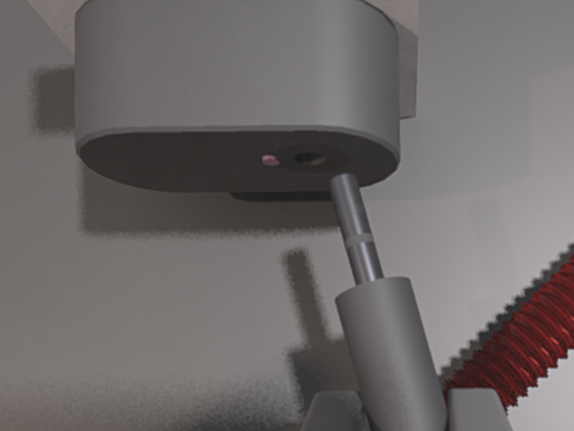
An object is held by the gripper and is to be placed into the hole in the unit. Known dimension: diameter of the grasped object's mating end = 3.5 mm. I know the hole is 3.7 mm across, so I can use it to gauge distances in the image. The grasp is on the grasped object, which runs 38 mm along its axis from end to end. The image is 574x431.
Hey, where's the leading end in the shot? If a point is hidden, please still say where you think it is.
(340, 176)
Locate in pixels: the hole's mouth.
(309, 158)
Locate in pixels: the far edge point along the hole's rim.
(310, 164)
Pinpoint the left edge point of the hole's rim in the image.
(294, 157)
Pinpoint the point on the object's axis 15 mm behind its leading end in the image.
(374, 299)
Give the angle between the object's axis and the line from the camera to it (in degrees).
68
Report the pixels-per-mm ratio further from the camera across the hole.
3.4
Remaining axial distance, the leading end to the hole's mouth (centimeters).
0.3 cm
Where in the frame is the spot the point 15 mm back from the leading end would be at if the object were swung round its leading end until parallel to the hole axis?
(342, 303)
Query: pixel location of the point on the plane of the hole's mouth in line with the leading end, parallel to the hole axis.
(340, 152)
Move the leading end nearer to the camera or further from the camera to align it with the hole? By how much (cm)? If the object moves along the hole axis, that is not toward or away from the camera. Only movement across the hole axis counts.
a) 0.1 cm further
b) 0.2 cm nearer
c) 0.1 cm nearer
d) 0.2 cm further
d
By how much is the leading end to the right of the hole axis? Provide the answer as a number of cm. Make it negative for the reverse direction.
+0.4
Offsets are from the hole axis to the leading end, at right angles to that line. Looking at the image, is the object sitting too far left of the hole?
No
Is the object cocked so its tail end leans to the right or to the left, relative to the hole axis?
Right
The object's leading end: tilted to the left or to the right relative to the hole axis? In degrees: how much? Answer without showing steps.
14° left
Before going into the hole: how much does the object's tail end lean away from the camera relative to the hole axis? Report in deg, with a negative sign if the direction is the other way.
-2
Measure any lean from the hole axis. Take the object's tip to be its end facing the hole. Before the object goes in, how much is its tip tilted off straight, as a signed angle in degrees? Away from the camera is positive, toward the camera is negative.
+2°
